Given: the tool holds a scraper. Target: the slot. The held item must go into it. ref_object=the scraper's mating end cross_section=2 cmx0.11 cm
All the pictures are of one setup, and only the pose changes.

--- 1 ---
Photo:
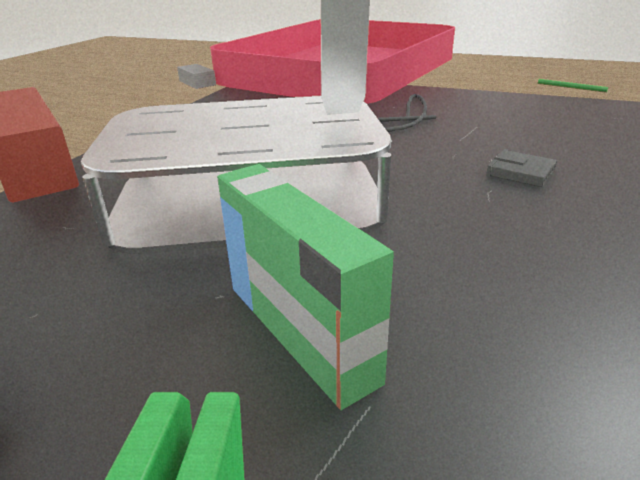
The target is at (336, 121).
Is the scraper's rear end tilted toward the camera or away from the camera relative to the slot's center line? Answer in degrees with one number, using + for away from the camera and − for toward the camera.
-9.9

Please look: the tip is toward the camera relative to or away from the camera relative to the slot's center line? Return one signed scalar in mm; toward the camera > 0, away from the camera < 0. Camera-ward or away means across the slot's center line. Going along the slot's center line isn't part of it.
-2
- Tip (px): (343, 113)
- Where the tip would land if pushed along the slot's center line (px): (343, 119)
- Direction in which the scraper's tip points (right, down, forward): [0.01, 0.75, 0.66]
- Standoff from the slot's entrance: 3 mm

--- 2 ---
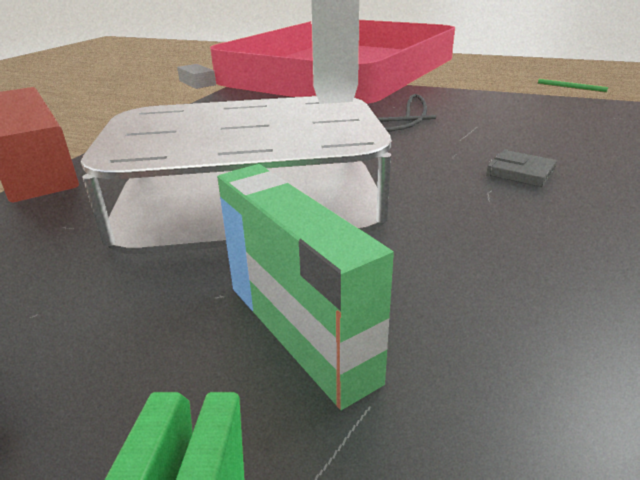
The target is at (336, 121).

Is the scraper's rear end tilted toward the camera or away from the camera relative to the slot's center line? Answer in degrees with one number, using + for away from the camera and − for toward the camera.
0.0

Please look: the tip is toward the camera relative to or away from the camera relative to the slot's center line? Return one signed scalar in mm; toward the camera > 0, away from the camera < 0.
0
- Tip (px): (335, 102)
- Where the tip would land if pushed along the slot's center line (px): (336, 121)
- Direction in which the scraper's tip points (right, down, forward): [0.02, 0.85, 0.52]
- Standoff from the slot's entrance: 9 mm

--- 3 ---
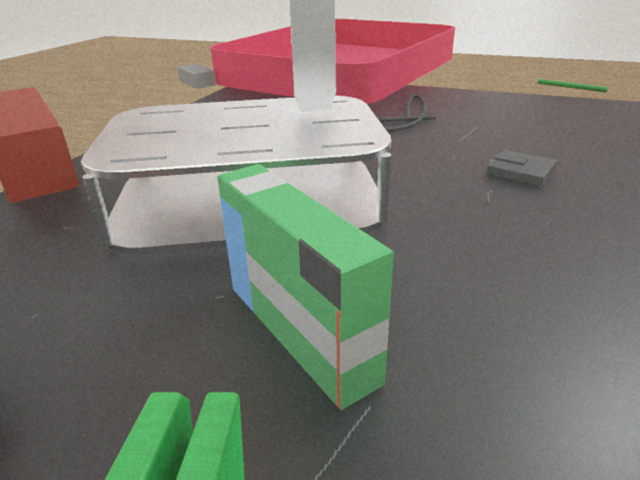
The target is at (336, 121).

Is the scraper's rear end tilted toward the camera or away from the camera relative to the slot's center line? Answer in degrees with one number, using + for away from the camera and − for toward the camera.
-1.5

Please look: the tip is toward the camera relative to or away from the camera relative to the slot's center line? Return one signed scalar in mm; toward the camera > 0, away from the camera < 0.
-13
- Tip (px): (315, 110)
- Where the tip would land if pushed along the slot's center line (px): (315, 113)
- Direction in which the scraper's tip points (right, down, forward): [0.03, 0.84, 0.54]
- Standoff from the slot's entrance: 1 mm

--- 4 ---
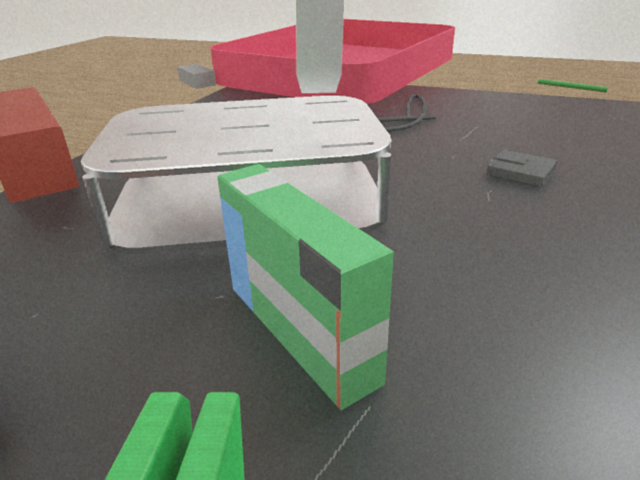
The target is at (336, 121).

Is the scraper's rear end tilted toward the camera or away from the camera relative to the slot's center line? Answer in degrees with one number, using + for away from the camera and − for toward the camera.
-0.2

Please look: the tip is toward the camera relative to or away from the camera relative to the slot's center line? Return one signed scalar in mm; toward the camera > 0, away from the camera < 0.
-1
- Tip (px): (318, 92)
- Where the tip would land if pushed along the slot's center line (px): (319, 121)
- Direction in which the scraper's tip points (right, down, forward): [-0.02, 0.85, 0.52]
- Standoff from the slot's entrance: 13 mm

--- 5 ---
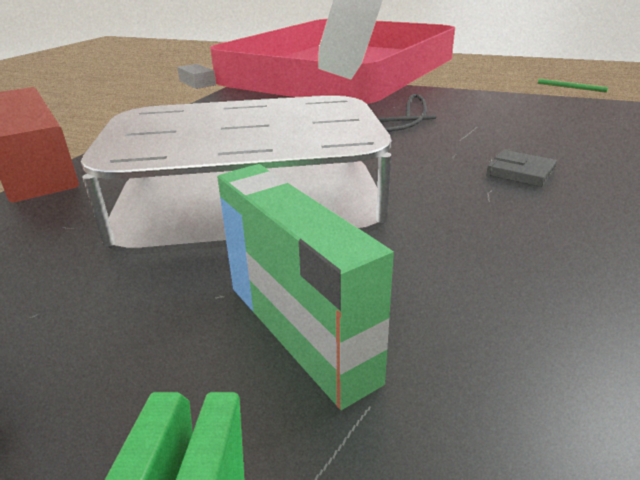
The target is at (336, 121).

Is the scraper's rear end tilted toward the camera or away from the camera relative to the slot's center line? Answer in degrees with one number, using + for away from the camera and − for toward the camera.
+8.6

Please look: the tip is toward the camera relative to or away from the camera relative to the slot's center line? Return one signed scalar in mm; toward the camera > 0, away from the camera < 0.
-2
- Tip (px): (334, 73)
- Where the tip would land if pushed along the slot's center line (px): (335, 119)
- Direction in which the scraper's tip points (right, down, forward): [-0.30, 0.87, 0.38]
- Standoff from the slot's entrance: 21 mm

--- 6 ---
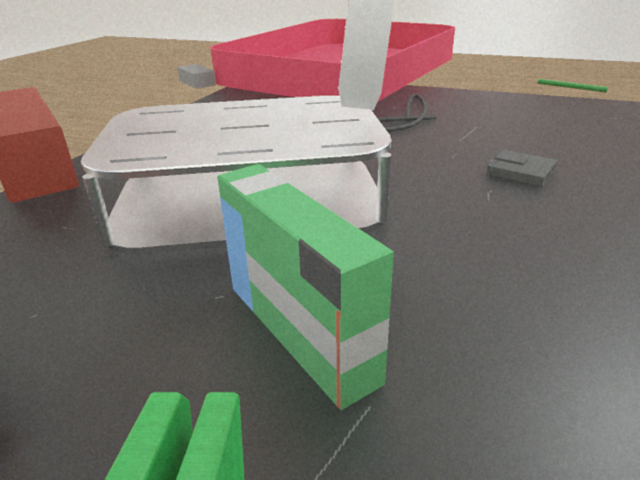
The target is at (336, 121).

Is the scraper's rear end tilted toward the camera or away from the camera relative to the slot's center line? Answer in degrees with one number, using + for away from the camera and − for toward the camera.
+11.9

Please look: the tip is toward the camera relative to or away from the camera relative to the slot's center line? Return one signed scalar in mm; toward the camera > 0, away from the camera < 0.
-7
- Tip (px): (357, 108)
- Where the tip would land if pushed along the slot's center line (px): (357, 116)
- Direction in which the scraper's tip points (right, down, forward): [-0.11, 0.93, 0.34]
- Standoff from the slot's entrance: 4 mm

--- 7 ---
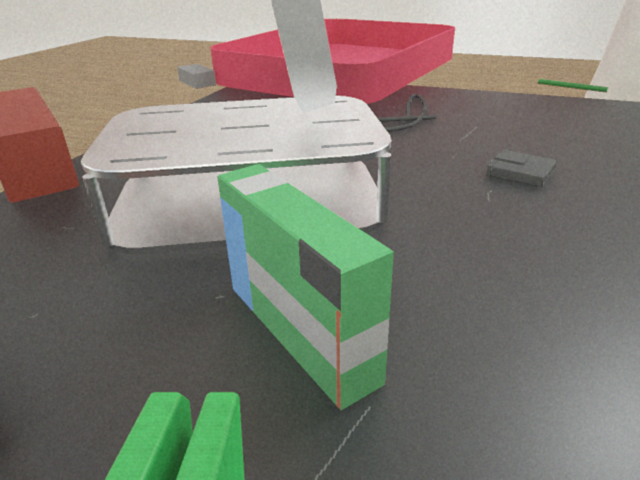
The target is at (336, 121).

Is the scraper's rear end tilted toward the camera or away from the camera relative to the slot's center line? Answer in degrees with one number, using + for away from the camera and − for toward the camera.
-5.9

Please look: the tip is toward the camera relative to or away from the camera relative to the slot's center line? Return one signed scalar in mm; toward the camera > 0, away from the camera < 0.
-2
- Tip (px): (319, 108)
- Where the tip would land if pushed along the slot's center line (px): (319, 120)
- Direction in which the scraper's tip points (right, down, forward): [0.20, 0.78, 0.59]
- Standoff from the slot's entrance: 6 mm

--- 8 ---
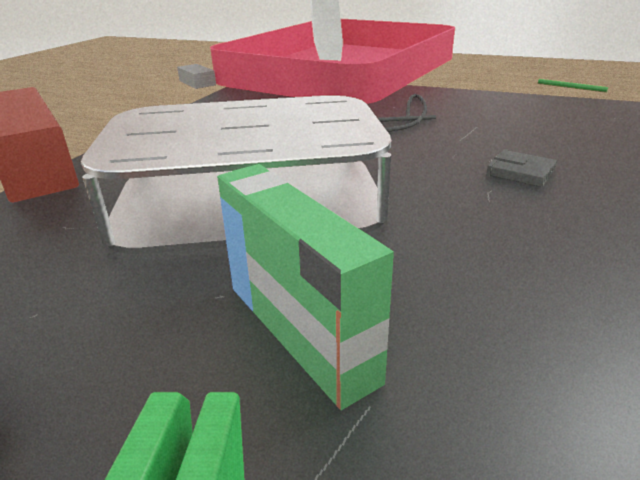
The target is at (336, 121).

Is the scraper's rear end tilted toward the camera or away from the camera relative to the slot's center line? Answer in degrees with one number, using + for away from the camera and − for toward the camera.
+18.6

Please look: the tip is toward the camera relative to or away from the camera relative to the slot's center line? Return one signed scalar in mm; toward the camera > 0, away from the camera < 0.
-16
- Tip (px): (330, 59)
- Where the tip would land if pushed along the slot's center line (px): (331, 110)
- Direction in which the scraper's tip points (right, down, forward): [0.11, 0.97, 0.22]
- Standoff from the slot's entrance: 24 mm
